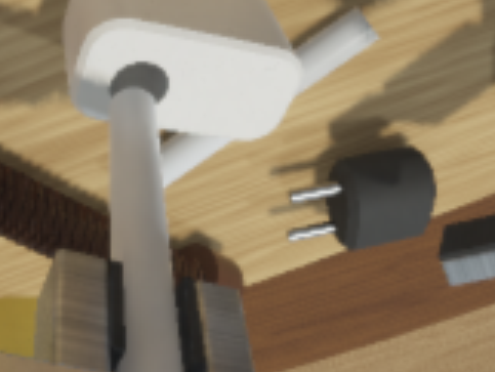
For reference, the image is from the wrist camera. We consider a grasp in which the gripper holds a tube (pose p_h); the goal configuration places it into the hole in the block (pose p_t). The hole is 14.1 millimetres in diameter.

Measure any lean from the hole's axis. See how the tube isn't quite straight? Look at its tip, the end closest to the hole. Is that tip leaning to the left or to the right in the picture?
Right

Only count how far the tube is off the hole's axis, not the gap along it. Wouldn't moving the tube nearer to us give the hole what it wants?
Yes

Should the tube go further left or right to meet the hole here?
right

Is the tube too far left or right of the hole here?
left

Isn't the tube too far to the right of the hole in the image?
No

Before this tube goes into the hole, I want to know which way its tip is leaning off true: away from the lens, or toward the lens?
Away from the lens
